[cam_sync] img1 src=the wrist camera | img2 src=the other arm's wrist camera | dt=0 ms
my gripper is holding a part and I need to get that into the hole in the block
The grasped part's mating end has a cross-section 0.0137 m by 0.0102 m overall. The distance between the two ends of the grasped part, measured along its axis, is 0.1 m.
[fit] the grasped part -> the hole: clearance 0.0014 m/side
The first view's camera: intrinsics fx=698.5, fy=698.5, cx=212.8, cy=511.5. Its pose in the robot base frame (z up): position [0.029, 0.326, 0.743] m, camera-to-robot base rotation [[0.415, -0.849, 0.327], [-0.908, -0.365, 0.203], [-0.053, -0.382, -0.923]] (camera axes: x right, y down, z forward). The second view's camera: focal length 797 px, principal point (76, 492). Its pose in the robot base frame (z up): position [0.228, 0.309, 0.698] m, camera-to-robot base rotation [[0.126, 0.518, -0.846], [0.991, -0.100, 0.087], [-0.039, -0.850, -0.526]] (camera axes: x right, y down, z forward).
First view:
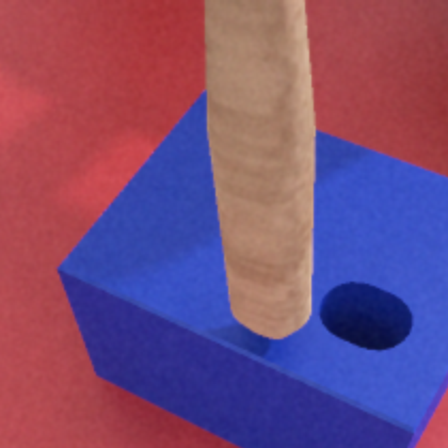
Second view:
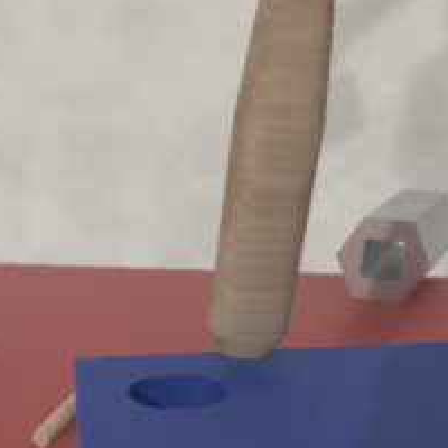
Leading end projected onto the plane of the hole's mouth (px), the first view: (271, 330)
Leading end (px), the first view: (271, 322)
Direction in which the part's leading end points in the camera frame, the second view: [-0.03, 0.85, 0.53]

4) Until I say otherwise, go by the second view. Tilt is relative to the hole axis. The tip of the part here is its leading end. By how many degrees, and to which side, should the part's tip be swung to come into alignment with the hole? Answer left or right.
4 degrees, right

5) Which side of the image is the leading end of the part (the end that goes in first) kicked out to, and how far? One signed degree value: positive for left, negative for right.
4°
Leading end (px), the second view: (244, 351)
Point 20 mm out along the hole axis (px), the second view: (181, 270)
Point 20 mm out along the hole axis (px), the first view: (385, 229)
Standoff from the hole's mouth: 2 mm
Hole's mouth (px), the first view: (365, 315)
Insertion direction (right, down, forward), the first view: [0.05, 0.38, 0.92]
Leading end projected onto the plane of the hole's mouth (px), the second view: (243, 362)
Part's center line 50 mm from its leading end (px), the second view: (293, 19)

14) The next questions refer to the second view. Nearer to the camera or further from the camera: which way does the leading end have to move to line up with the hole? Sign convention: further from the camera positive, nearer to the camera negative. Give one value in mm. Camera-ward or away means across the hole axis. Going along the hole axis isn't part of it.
-13

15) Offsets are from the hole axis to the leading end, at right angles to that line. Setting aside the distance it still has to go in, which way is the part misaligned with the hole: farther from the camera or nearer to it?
Farther
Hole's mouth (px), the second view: (177, 391)

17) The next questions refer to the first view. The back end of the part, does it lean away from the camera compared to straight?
Yes

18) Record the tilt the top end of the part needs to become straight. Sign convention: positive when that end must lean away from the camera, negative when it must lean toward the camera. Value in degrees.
-2°
